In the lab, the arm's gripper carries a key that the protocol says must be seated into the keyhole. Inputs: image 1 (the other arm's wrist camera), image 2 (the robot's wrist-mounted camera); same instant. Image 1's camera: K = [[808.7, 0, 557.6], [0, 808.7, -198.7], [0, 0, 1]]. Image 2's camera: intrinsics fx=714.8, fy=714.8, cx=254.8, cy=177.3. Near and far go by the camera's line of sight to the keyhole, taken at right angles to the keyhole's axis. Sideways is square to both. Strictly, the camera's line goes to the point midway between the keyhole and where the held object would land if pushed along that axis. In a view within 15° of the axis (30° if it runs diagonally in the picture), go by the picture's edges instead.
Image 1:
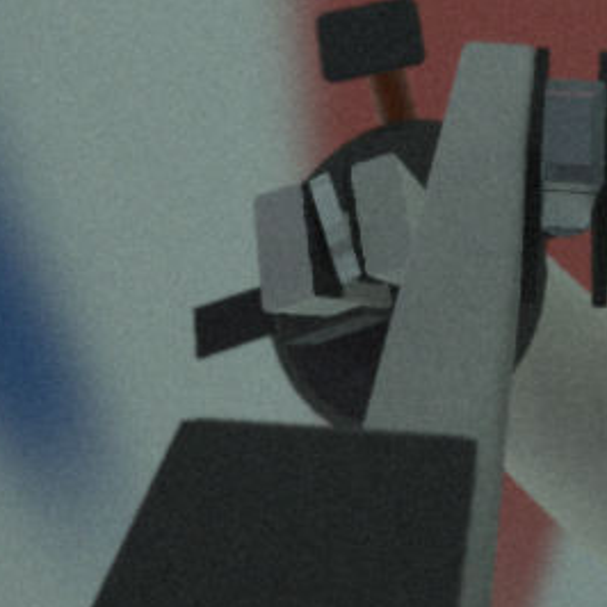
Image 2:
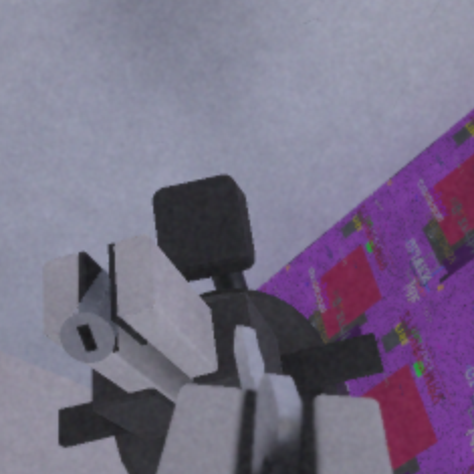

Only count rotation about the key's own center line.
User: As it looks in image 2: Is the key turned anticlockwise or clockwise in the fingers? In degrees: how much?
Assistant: clockwise, 9.2°

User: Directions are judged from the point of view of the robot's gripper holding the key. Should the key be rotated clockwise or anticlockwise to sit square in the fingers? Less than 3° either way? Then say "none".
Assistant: anticlockwise

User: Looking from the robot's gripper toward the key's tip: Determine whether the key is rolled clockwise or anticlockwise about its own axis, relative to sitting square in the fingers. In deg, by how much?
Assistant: clockwise, 9.2°

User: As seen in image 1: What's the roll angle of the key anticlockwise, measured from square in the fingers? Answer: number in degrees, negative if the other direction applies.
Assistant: +9.2
